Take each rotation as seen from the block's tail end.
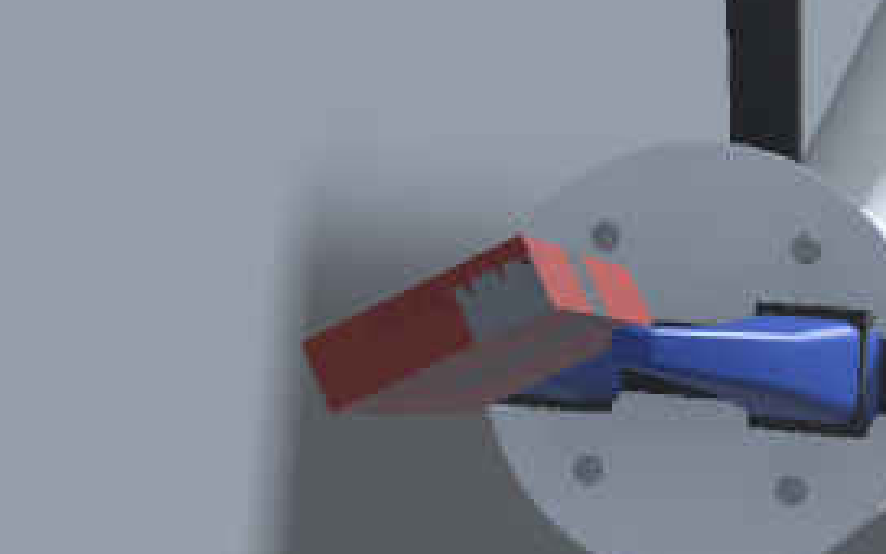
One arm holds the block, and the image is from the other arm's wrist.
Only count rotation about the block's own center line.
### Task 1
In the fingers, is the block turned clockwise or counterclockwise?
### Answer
Clockwise
